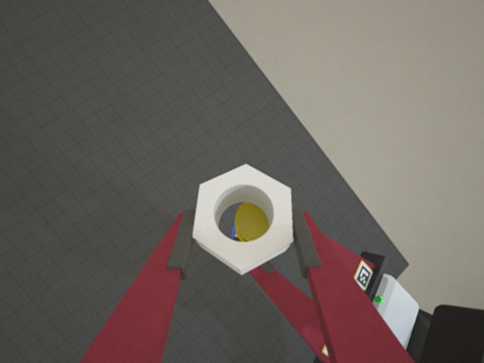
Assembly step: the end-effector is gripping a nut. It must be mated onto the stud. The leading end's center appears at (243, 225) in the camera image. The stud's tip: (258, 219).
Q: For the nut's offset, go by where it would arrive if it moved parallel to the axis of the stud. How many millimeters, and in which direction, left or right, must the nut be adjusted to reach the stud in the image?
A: 7 mm, right
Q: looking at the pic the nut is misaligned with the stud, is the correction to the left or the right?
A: to the right
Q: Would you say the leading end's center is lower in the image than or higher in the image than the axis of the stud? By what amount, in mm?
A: lower, 4 mm
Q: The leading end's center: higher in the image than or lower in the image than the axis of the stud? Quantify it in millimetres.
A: lower, 4 mm
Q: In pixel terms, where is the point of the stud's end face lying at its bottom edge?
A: (258, 241)
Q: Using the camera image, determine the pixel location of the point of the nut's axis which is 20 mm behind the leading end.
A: (243, 211)
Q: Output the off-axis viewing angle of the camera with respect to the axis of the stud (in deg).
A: 16°
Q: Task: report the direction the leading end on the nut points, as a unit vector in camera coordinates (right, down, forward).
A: [0.01, 0.44, 0.90]
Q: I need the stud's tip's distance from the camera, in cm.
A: 11.8 cm
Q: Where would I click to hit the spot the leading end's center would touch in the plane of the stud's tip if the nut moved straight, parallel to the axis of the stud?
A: (243, 226)
